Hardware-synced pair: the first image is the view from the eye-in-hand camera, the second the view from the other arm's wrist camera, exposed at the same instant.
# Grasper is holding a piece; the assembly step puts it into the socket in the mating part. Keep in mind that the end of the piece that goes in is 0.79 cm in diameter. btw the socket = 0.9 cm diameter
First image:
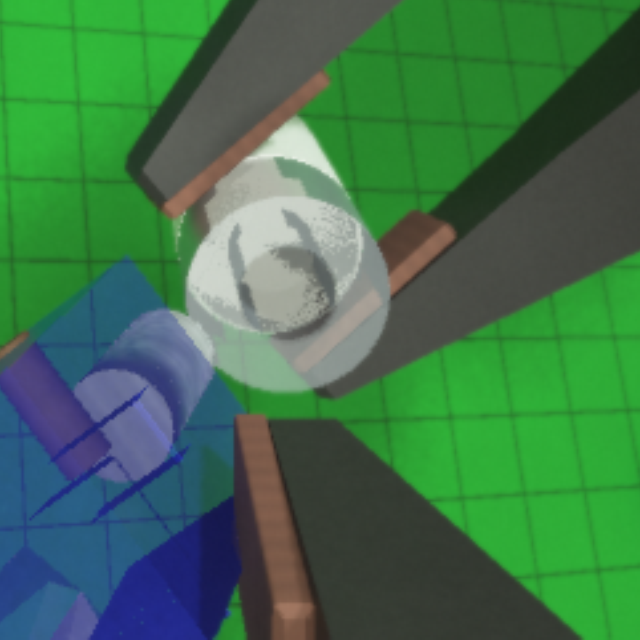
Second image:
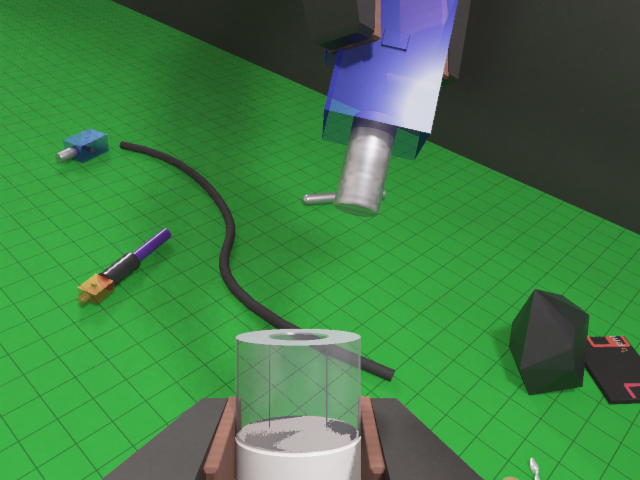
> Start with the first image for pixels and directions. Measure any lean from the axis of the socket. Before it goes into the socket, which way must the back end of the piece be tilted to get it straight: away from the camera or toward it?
The back end must be tilted 9° away from the camera.
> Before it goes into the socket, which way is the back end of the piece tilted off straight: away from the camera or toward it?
The back end is tilted 9° toward the camera.
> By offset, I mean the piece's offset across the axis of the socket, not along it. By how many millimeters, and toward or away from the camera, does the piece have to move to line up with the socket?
5.0 mm away from the camera.
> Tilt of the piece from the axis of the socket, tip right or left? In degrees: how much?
right, 13°
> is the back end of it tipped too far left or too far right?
left
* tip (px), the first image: (166, 356)
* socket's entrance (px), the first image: (287, 295)
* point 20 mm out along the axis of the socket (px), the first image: (319, 381)
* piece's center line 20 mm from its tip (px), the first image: (105, 442)
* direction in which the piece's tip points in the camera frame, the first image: [0.25, -0.05, 0.97]
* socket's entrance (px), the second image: (298, 336)
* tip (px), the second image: (355, 210)
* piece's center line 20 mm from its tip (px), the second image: (379, 103)
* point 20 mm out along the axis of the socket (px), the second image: (298, 207)
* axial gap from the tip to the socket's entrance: 20.2 mm
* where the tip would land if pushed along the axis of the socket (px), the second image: (355, 329)
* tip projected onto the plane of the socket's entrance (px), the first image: (157, 273)
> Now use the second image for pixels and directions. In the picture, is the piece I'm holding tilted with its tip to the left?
Yes
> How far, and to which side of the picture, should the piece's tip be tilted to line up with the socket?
13° to the right
